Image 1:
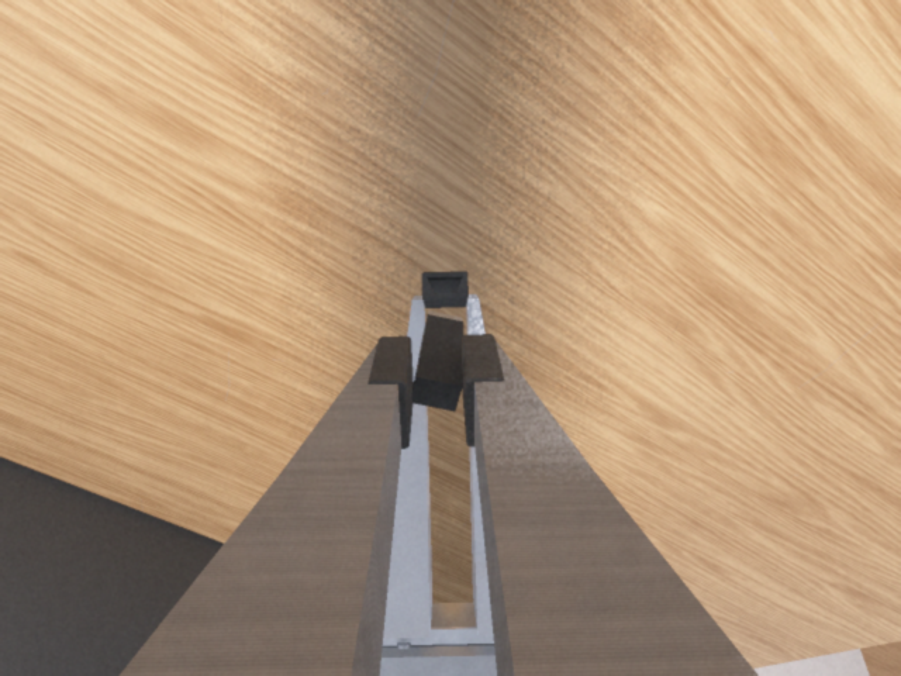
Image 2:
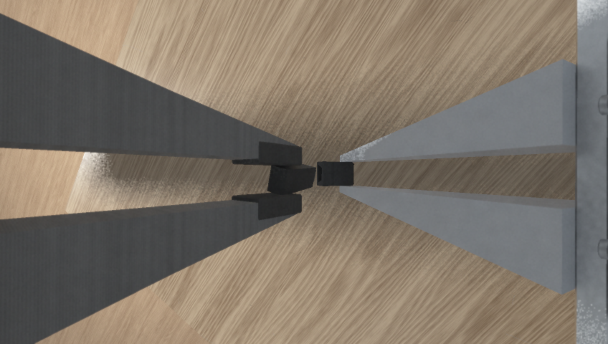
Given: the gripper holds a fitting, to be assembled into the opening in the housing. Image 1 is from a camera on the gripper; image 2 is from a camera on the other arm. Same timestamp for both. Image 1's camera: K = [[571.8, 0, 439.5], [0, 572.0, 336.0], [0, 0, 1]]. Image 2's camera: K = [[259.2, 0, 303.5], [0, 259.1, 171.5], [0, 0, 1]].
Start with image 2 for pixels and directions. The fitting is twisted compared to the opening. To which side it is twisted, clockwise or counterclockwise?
Clockwise
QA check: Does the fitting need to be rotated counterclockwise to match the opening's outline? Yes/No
Yes
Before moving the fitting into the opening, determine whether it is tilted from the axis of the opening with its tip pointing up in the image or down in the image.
up
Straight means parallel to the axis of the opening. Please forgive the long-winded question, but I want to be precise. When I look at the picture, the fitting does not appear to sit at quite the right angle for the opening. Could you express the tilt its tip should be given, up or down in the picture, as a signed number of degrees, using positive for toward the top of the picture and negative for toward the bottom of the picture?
-4°
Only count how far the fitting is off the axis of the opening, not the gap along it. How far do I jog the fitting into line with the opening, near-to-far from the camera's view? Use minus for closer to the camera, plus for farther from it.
+13.3 mm
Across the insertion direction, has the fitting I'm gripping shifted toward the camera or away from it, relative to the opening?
It has shifted toward the camera.
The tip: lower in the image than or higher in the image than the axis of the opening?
lower
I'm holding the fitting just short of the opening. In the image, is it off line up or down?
down
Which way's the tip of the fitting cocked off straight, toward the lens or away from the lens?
Away
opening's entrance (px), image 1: [445, 284]
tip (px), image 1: [443, 319]
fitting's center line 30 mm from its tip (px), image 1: [437, 379]
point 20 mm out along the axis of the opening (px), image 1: [444, 272]
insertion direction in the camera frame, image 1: [0.01, 0.10, 1.00]
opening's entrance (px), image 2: [319, 173]
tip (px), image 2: [311, 174]
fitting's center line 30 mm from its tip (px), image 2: [284, 179]
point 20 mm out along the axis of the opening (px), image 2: [290, 173]
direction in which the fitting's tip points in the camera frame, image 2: [0.46, -0.06, 0.89]
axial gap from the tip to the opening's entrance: 11.7 mm
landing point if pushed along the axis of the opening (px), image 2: [329, 174]
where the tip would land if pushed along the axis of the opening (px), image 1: [444, 324]
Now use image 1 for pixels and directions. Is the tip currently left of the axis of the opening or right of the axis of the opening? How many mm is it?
left, 0.3 mm
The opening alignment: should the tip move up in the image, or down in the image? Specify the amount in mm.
up, 13.4 mm
